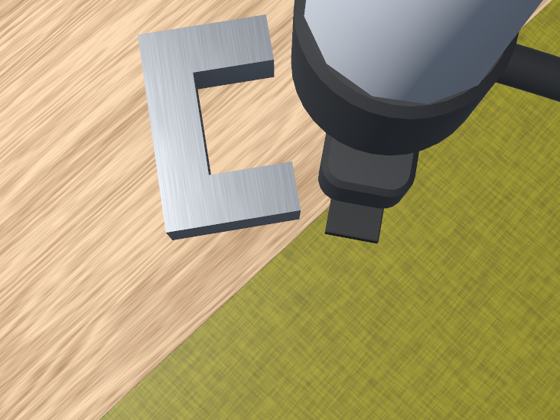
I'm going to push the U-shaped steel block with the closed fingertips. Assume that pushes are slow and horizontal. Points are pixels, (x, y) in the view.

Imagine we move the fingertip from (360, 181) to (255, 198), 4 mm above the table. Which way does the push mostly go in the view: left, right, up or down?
left

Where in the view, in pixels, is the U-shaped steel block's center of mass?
(207, 129)

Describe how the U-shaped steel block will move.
It slides, and turns clockwise by about 20° (seen from above).
